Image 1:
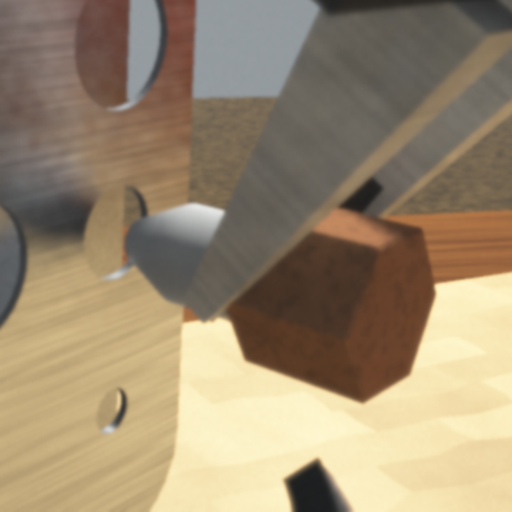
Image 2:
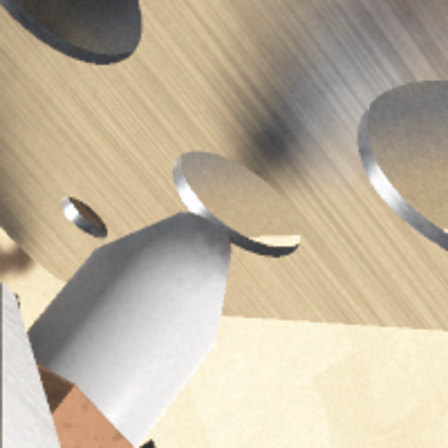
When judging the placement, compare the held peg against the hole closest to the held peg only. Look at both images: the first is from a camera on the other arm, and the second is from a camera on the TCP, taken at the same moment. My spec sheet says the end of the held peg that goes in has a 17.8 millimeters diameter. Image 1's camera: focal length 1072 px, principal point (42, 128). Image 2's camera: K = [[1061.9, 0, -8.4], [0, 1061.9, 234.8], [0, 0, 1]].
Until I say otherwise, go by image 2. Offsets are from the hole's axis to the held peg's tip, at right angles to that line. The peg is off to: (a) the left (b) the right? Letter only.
a
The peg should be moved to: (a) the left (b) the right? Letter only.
b
